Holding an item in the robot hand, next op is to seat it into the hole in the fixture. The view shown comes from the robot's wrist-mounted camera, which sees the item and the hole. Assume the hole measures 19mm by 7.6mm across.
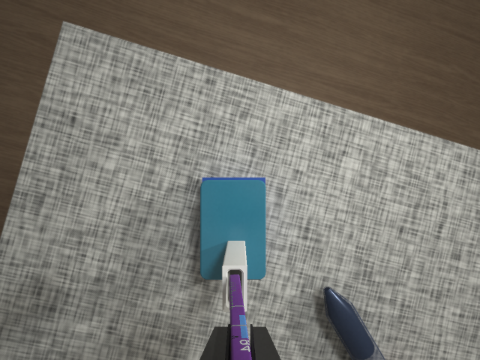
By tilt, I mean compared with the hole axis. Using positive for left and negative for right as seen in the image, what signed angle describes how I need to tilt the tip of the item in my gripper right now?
-3°
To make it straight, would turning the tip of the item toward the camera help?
Yes
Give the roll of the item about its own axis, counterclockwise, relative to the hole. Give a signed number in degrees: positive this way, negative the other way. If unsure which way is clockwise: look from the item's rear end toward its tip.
0
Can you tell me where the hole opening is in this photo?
[234, 288]
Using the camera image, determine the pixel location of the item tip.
[234, 291]
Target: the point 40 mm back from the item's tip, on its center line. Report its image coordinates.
[238, 340]
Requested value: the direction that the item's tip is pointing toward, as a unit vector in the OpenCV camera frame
[-0.05, 0.08, 1.00]
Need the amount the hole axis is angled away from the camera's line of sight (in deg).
26°
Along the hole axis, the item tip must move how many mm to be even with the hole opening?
2.9 mm
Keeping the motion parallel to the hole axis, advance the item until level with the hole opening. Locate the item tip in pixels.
[234, 288]
